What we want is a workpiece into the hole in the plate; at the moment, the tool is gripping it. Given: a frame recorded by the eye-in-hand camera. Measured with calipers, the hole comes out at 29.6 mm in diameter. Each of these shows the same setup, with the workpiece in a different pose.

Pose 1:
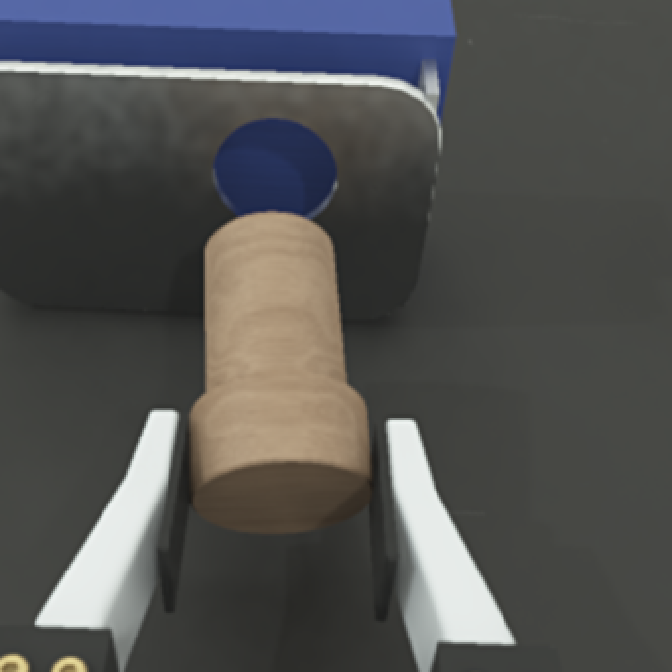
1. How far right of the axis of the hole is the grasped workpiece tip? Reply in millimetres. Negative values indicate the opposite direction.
0.4

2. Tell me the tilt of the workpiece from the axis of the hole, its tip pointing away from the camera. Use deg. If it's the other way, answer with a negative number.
-12

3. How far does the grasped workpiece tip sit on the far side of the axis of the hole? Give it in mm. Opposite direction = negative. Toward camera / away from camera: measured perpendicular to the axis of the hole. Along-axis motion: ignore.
3.0

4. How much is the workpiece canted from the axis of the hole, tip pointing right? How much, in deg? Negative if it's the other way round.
-7

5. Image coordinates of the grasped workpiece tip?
(268, 257)

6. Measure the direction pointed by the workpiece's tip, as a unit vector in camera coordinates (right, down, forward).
[-0.05, -0.89, 0.45]

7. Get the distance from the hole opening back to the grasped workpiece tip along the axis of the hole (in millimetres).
26.4

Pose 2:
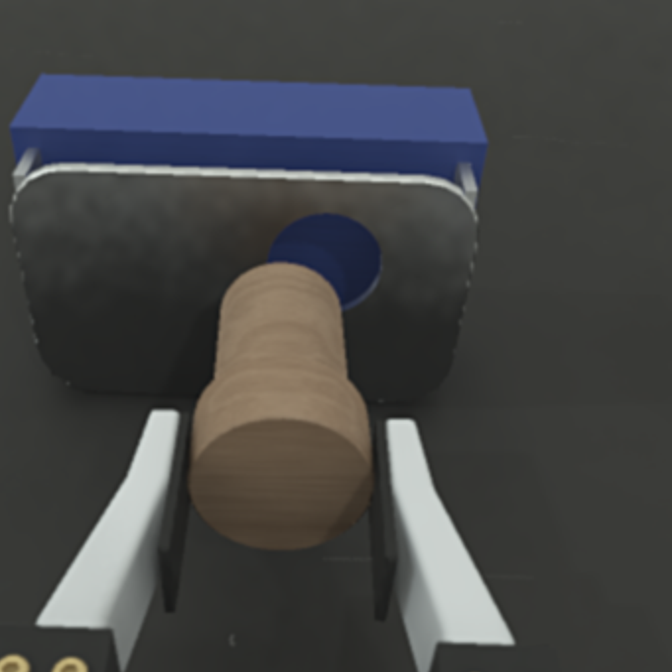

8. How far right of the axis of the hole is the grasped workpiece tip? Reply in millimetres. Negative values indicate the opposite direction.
-10.6

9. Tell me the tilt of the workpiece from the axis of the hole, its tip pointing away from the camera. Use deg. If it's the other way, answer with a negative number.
2

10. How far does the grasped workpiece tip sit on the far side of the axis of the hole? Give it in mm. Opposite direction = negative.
-0.6

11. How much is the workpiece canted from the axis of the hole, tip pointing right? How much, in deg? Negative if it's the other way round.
-2

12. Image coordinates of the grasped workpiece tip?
(280, 316)

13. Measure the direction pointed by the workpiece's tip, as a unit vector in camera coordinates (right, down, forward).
[0.01, -0.66, 0.75]

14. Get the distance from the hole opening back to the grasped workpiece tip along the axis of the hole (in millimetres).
23.7

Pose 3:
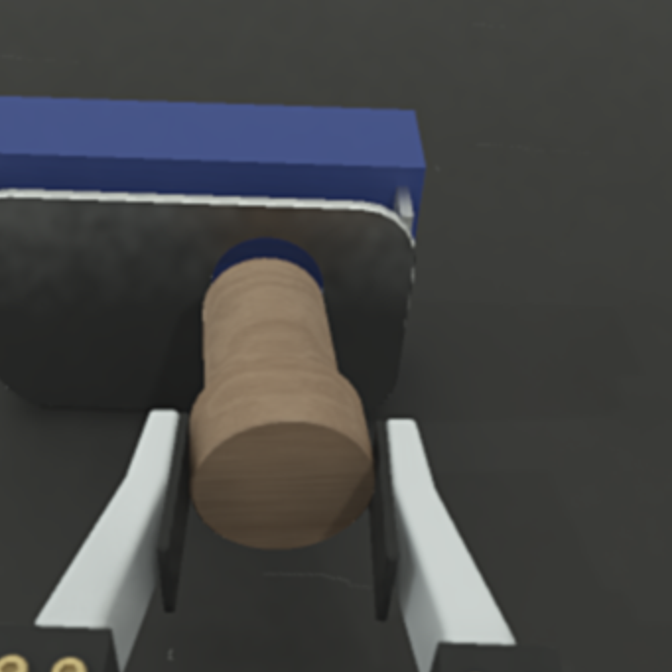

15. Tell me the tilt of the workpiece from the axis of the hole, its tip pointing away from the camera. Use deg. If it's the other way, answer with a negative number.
1

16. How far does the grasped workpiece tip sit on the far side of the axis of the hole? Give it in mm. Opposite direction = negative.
-9.3

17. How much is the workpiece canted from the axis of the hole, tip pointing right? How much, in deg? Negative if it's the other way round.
-6

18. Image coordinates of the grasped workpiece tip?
(263, 311)

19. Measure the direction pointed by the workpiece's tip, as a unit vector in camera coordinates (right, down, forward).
[-0.07, -0.68, 0.73]

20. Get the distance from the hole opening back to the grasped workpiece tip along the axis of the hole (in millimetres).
24.3

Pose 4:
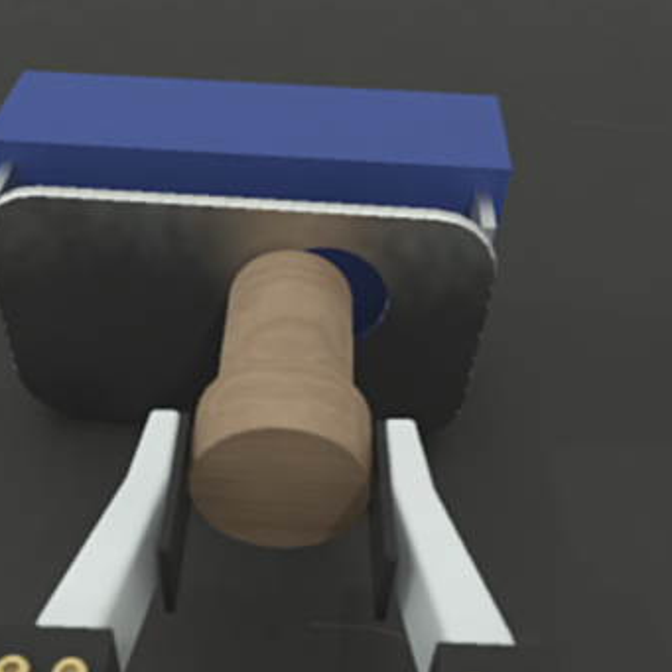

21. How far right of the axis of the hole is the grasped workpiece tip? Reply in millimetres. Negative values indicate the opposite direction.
-7.8

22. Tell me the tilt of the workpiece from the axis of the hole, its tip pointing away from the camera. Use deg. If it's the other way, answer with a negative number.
1

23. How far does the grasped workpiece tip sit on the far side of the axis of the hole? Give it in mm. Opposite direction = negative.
0.7

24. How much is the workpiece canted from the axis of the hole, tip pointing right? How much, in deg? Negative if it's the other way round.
-2

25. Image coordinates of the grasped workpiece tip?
(290, 302)

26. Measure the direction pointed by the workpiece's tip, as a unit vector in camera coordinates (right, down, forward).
[0.05, -0.72, 0.69]

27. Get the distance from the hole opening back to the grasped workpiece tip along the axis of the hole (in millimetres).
0.7

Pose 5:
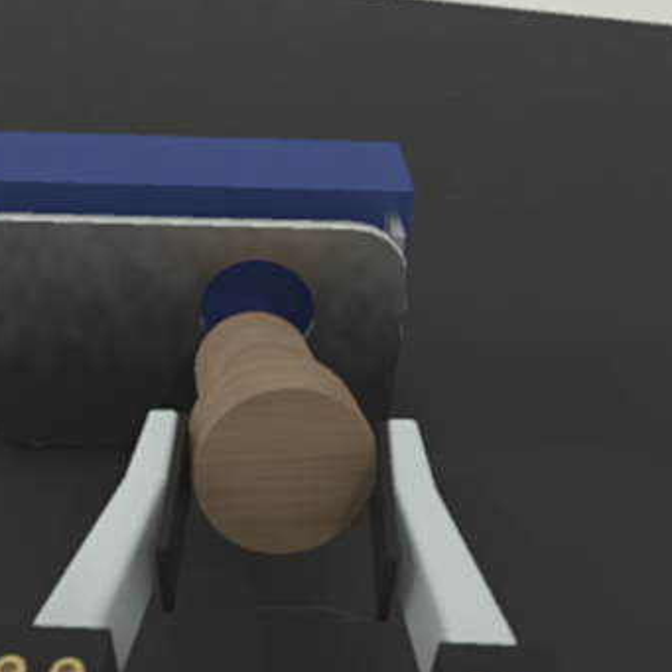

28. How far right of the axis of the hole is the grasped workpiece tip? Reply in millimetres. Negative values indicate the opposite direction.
-0.9

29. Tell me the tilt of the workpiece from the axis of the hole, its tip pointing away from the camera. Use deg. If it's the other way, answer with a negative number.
14

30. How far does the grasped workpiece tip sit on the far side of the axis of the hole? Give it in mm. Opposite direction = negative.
5.8

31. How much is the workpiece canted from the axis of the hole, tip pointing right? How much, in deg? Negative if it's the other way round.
-6

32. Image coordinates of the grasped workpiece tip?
(253, 368)

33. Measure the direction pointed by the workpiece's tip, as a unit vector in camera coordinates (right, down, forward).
[-0.12, -0.42, 0.90]

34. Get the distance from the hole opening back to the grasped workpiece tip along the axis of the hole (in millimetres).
17.1

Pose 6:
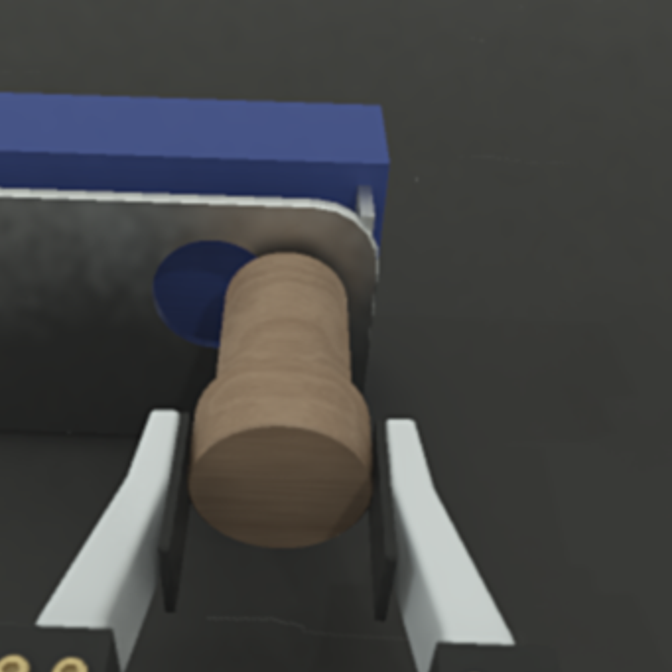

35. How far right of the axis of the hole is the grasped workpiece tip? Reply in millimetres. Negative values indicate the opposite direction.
17.0

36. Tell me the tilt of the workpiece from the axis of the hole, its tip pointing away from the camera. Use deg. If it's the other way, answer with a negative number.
-3

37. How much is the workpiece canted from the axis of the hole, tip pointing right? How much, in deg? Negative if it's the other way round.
0

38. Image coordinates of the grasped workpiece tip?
(286, 305)

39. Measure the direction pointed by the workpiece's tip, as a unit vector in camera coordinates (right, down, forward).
[0.03, -0.71, 0.70]

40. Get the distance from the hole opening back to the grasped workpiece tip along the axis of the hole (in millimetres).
2.2

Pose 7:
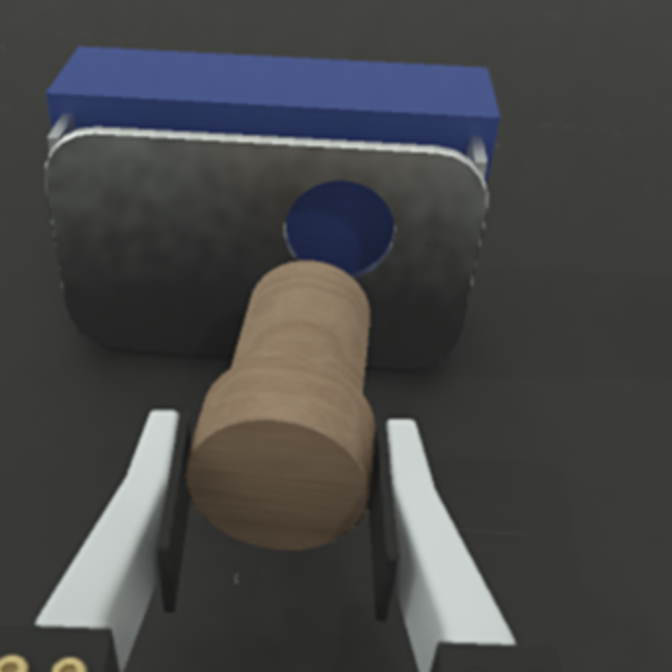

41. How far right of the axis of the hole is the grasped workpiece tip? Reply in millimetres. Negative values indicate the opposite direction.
-6.0

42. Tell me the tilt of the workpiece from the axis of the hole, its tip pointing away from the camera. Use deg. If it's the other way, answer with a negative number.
1

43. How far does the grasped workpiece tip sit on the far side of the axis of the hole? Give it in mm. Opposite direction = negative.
-0.4

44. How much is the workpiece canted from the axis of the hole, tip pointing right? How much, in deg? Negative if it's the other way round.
3

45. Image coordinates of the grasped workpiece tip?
(309, 314)

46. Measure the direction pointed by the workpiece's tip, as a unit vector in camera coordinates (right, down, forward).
[0.14, -0.67, 0.73]

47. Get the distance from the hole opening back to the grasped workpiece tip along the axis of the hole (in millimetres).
39.8

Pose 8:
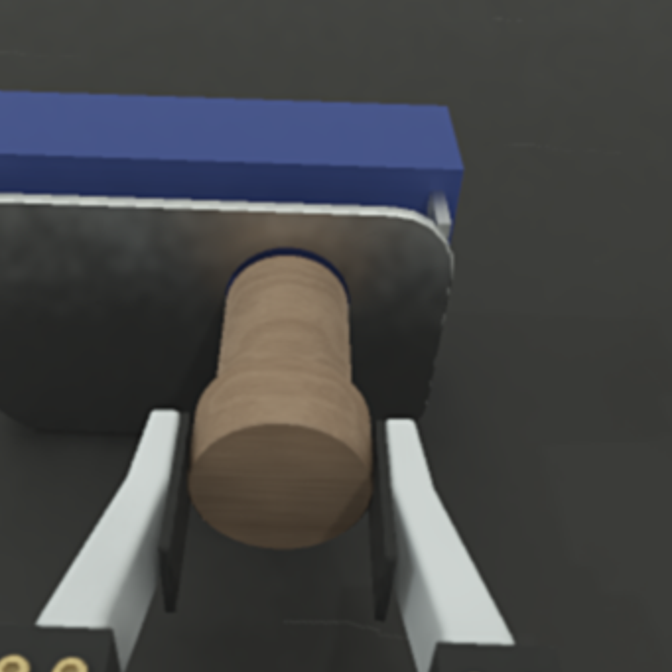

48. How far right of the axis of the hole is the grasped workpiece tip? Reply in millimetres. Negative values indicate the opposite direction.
0.0

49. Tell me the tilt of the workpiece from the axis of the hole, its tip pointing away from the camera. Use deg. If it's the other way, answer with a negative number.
0

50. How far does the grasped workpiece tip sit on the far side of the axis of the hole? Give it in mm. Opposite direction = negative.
0.0

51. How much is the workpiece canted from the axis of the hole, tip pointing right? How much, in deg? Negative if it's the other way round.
0

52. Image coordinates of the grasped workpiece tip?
(286, 308)

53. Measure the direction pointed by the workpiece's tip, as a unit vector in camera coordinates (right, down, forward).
[0.03, -0.70, 0.72]

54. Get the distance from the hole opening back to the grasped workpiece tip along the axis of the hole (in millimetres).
2.7
